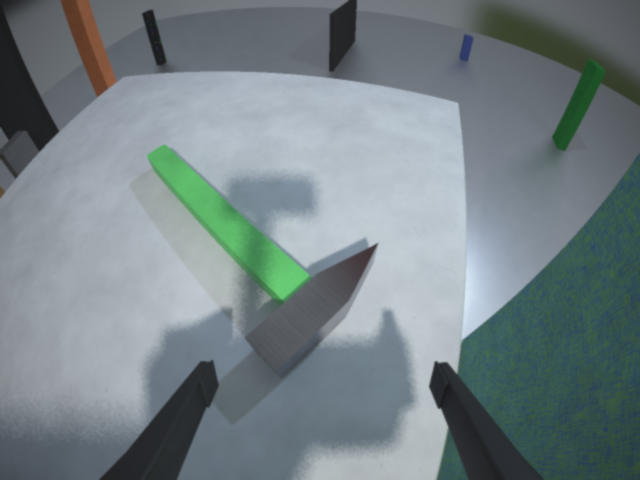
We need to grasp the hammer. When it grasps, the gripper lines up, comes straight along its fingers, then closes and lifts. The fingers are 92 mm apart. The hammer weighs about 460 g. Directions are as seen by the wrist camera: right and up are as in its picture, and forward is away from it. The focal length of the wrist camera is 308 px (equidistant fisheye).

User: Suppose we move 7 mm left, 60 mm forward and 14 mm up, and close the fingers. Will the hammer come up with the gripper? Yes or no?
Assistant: Yes
